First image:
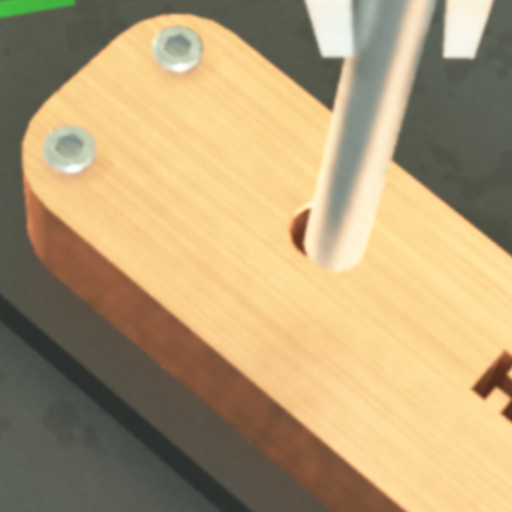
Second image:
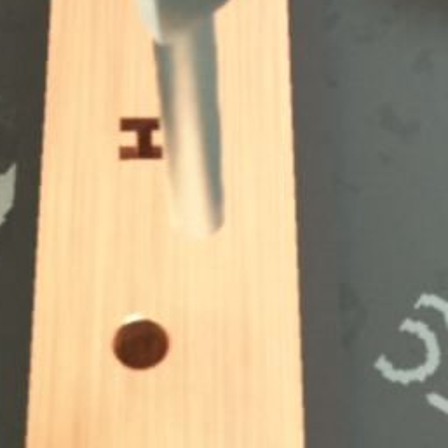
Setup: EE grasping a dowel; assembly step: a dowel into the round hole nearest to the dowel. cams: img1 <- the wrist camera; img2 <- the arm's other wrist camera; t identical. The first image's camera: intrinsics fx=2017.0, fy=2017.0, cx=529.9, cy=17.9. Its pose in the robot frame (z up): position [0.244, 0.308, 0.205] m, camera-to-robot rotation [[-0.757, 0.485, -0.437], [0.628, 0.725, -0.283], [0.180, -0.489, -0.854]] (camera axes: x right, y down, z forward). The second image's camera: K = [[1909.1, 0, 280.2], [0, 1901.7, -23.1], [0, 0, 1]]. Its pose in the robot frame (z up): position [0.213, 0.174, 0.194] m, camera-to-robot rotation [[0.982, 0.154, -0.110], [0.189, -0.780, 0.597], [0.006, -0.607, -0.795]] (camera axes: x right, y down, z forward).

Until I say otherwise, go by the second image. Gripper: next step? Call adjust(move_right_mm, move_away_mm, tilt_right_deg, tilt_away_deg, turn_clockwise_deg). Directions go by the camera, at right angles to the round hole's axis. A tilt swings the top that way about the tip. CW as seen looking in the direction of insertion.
adjust(-6.5, -4.7, 1, 0, 0)

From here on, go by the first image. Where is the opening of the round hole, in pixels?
(319, 231)

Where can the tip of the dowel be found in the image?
(334, 246)

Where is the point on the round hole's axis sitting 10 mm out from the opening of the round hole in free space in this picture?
(329, 187)

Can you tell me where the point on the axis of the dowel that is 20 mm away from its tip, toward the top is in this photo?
(360, 145)

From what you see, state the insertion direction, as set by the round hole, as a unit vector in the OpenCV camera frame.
[-0.18, 0.49, 0.85]

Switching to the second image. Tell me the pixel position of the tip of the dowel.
(198, 217)

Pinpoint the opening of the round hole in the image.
(140, 342)

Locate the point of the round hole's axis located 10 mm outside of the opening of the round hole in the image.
(135, 294)

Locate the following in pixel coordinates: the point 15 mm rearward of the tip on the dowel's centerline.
(191, 130)

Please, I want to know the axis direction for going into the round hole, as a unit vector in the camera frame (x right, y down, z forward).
[-0.01, 0.61, 0.79]

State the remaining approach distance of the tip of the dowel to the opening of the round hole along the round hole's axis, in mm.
15.1 mm

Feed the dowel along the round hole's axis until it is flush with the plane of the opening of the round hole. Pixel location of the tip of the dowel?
(202, 293)

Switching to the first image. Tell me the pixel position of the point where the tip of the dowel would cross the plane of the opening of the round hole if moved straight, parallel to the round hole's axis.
(319, 308)

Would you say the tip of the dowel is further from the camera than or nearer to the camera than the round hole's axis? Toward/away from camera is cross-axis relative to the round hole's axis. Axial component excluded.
Nearer

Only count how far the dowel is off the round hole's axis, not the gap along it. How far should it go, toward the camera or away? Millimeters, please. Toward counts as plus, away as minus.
-7.8 mm
